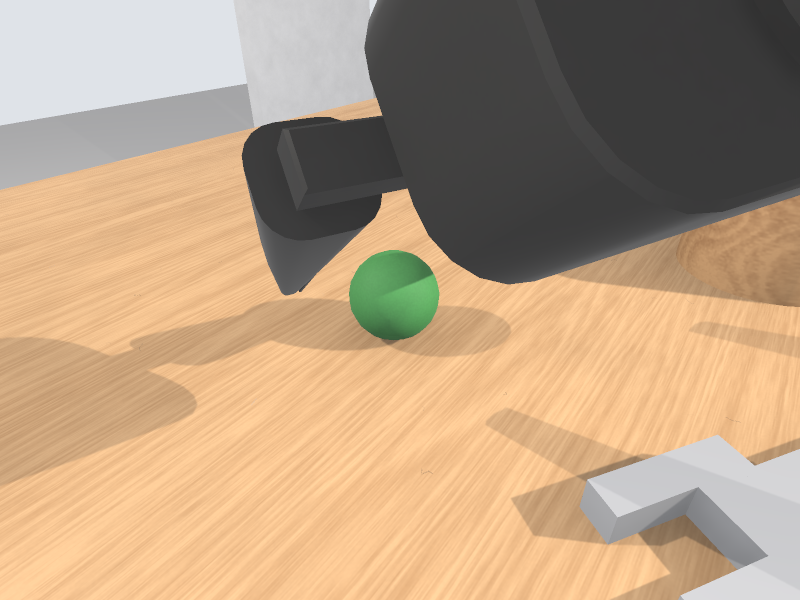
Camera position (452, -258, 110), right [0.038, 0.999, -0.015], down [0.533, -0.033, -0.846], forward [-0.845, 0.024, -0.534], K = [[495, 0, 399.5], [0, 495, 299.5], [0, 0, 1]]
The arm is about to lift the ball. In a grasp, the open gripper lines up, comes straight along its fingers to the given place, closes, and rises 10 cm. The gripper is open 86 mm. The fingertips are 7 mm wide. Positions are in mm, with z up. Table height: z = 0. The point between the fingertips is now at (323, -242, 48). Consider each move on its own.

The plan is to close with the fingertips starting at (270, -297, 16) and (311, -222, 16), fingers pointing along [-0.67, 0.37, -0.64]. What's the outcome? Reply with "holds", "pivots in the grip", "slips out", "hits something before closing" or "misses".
holds

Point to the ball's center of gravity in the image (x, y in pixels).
(394, 295)

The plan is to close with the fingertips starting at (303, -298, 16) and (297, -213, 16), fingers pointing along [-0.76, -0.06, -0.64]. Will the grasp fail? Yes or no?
No

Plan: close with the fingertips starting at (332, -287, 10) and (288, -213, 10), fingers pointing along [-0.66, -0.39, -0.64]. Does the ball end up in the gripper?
No.

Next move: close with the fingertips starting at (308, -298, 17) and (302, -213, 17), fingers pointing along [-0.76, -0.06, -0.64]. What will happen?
It's held firmly, and lifts cleanly.

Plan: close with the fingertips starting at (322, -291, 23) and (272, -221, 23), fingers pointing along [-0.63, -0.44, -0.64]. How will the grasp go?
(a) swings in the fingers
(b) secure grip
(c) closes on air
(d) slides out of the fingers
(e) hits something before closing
b

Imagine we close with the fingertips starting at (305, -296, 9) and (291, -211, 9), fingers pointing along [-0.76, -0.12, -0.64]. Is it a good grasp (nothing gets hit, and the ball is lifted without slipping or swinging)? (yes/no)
yes

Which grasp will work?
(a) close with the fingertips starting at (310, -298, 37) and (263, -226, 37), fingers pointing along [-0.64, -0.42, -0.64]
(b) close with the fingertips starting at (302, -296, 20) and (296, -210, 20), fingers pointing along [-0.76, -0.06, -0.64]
(b)
